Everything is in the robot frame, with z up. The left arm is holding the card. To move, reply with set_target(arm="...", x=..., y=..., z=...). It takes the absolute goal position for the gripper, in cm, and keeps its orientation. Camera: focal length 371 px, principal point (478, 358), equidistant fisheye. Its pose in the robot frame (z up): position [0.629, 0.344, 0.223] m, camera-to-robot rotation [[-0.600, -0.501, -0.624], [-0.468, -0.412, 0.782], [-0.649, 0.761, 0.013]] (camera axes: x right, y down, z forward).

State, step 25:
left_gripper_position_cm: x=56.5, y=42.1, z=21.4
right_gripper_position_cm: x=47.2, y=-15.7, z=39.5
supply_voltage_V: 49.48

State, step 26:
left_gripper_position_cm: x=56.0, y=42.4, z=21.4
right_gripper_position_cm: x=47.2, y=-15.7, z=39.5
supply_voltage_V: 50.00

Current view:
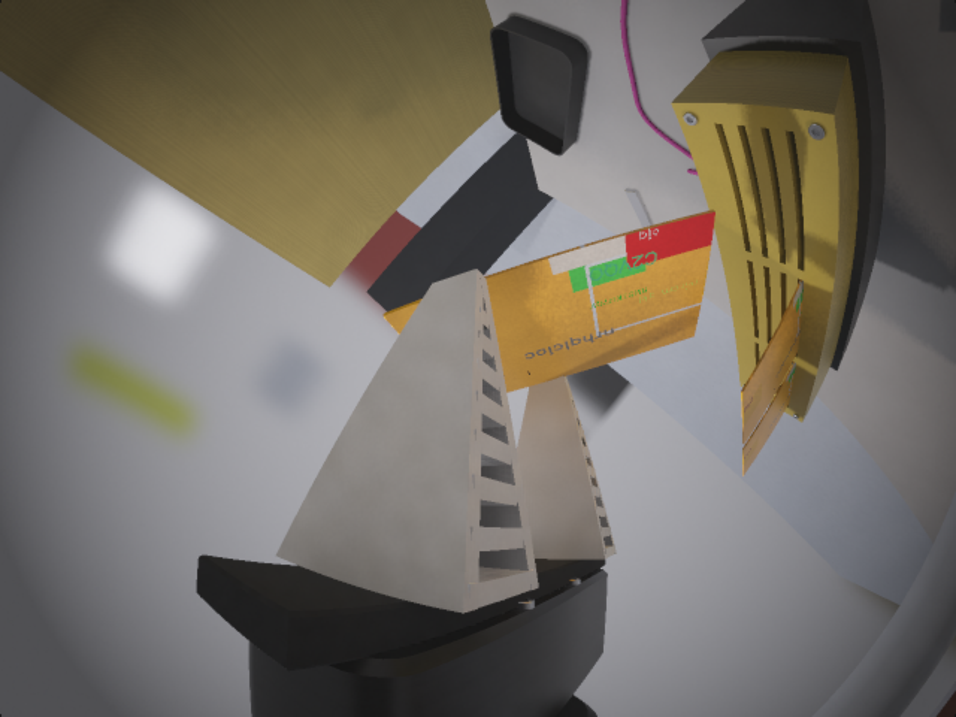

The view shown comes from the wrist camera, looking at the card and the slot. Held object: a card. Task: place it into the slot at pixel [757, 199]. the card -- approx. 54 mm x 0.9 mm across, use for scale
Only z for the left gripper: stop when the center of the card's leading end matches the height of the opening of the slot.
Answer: set_target(arm="left", x=56.0, y=42.4, z=17.5)
